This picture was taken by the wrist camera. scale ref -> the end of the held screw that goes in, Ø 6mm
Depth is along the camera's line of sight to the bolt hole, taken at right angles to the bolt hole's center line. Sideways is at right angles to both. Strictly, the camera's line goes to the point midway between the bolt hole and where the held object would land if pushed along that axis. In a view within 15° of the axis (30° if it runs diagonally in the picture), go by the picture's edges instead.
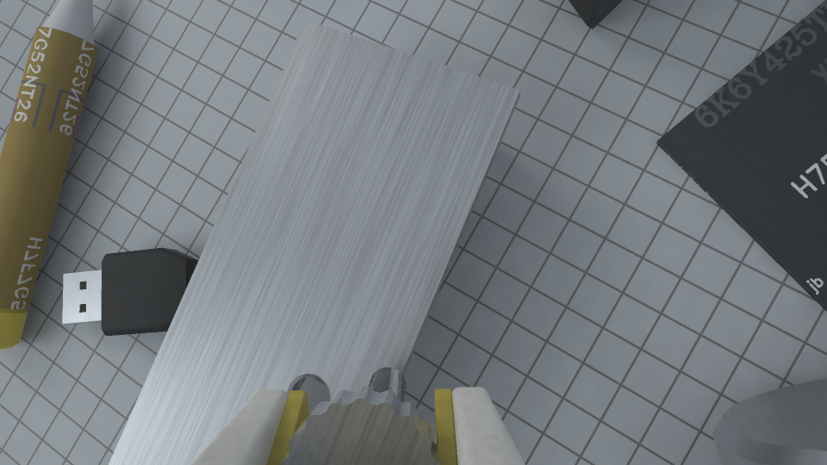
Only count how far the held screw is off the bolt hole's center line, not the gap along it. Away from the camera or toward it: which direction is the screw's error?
Toward the camera.

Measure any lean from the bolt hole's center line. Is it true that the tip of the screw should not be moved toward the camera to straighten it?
No

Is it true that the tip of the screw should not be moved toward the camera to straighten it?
No

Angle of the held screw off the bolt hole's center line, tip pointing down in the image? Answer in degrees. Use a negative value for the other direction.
-8

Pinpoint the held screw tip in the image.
[387, 384]

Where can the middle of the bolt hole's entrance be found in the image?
[308, 397]

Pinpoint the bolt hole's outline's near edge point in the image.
[325, 388]

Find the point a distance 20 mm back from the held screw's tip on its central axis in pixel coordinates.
[377, 419]

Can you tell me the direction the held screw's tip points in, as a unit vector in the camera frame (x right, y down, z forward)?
[0.02, 0.06, 1.00]

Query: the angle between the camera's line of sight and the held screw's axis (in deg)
13

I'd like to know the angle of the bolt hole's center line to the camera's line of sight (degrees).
23

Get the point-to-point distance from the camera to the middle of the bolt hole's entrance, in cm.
10.2 cm

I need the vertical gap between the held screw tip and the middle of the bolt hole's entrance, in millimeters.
5.9

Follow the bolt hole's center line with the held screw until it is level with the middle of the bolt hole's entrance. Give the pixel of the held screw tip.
[395, 379]
